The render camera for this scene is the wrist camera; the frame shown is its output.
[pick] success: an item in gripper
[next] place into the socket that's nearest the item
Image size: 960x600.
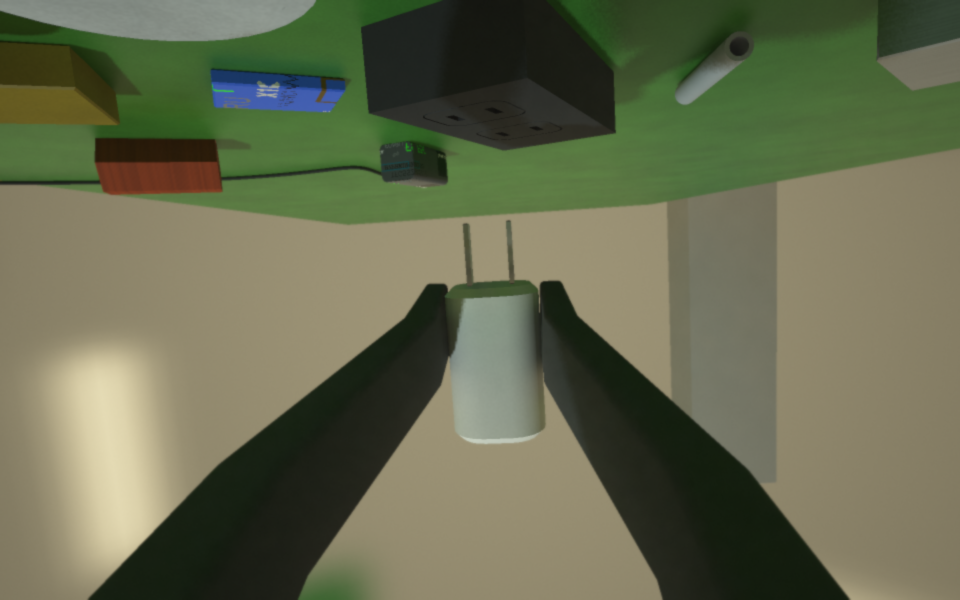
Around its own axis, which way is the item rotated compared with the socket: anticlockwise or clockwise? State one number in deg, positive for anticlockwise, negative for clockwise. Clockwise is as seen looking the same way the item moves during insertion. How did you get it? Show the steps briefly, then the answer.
Across its tip, its midline runs from (463, 223) to (510, 220)
Matched to the socket, that would run from (466, 223) to (508, 220)
So it's rolled about 24° clockwise
Final answer: -24
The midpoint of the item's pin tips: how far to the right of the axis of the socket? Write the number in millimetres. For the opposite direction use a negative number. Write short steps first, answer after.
Tip at (487, 222), socket at (474, 114)
Gap along the axis ≈ 31.1 mm
Pushed straight in, it lands at (480, 114)
Its miss has a component of 5.6 px to the right
Scale that way ≈ 3.43 px/mm
Offset = 5.6 / 3.43 = 1.6 mm
Final answer: +1.6
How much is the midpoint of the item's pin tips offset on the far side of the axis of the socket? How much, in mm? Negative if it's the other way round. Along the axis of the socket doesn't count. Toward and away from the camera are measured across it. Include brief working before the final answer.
Tip at (487, 222), socket at (474, 114)
Gap along the axis ≈ 31.1 mm
Pushed straight in, it lands at (480, 114)
Its miss has a component of 0.3 px further from the camera
Scale that way ≈ 0.82 px/mm
Offset = 0.3 / 0.82 = 0.4 mm
Final answer: +0.4
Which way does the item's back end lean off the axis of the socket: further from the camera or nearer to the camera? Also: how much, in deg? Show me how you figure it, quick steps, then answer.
If it were straight, the item would be seen about 88° from end-on
It's seen about 88° from end-on
Its back end leans 88 - 88 = 0°
Final answer: 0°
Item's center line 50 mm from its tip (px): (497, 384)
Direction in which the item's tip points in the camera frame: [-0.07, -0.99, -0.12]
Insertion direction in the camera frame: [-0.07, -0.99, -0.12]
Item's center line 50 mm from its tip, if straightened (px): (497, 384)
